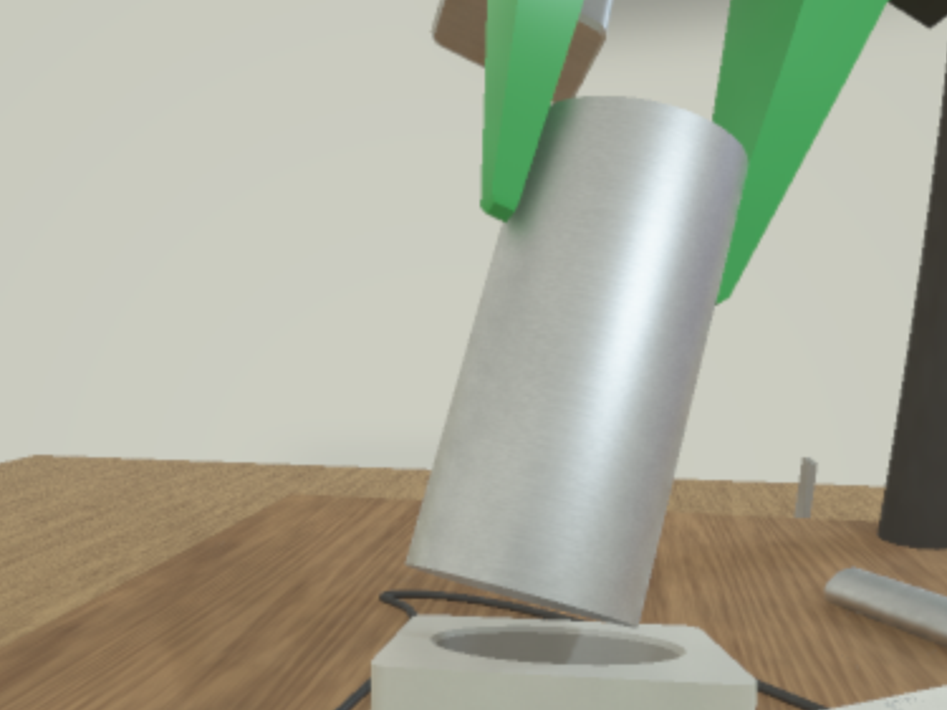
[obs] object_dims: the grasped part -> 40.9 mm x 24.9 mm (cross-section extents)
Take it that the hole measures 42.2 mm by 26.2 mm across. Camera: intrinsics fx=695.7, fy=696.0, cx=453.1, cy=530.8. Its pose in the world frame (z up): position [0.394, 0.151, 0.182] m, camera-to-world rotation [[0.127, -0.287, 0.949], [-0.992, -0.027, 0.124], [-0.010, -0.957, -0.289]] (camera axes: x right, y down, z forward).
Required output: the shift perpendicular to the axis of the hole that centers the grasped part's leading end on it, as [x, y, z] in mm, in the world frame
[3.0, -6.3, -0.7]

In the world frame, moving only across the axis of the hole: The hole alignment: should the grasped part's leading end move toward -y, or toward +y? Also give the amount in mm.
6.3 mm -y

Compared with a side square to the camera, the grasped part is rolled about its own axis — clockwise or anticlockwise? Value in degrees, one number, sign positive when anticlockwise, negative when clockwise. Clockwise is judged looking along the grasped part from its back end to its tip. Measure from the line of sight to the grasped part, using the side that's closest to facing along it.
+1

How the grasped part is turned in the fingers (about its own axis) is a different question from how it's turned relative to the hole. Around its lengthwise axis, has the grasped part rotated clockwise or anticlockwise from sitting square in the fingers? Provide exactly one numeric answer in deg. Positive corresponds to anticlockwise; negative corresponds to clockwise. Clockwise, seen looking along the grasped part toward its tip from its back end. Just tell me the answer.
-20

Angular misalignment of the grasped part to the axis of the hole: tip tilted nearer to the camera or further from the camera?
nearer

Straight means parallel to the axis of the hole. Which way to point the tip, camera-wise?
Away from the camera.

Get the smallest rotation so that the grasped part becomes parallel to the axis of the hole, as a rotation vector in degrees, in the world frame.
[-13, -13, 3]

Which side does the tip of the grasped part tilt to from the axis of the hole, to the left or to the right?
left

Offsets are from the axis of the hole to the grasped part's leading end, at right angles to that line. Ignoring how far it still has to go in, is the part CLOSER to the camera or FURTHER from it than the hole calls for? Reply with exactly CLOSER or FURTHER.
CLOSER

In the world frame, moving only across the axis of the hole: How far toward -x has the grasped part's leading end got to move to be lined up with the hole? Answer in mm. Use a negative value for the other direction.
-3.0

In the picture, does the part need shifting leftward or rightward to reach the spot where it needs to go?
It needs shifting rightward.

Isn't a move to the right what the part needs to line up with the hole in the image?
Yes
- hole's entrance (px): [554, 643]
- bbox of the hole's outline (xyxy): [435, 626, 680, 663]
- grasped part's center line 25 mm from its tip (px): [555, 457]
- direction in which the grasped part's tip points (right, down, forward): [-0.27, 0.96, -0.12]
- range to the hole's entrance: 12.4 cm
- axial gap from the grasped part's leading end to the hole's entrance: 8.6 mm
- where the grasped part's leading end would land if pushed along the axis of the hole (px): [517, 645]
